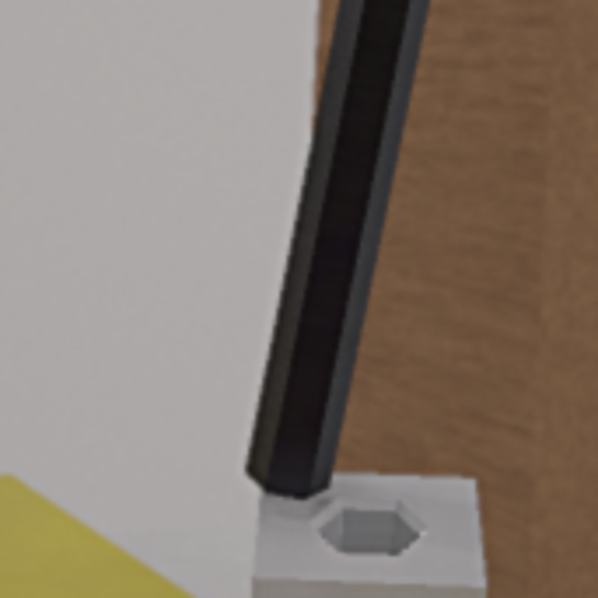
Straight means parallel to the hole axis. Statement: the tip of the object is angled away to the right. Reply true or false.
false
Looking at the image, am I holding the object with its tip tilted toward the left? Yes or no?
Yes
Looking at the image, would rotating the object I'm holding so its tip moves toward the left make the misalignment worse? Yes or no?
Yes
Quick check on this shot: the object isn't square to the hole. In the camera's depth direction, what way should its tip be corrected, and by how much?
Away from the camera, 8°
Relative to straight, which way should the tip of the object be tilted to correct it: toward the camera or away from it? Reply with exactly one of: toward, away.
away
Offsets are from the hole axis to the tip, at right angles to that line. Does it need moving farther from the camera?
No.
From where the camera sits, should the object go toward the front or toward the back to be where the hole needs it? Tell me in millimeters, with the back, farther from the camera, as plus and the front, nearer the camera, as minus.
-2.8 mm
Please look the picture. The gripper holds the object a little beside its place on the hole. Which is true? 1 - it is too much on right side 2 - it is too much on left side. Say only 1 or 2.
2
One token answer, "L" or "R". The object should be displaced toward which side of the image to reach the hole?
R
